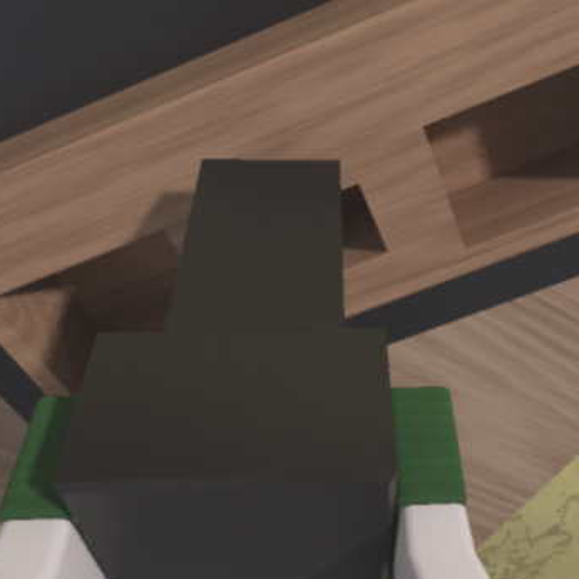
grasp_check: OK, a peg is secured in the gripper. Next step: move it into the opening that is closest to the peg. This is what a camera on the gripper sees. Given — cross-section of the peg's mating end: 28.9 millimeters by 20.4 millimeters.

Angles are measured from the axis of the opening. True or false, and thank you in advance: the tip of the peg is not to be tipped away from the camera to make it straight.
False
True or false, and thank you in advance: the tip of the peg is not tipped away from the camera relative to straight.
True
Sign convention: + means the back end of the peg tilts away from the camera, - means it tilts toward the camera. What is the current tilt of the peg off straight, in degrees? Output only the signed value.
+11
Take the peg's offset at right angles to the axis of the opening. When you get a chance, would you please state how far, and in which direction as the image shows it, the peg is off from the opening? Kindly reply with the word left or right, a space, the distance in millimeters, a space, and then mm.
left 10 mm
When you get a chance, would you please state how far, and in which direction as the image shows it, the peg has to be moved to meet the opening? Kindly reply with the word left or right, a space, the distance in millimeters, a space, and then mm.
right 10 mm
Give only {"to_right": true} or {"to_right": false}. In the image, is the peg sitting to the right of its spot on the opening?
{"to_right": false}
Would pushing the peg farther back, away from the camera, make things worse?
No
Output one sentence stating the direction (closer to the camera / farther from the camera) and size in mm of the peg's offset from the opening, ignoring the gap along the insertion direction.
The peg is 17 mm closer to the camera.
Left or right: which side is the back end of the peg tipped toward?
Left
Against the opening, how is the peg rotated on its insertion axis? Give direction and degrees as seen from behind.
Clockwise 22°
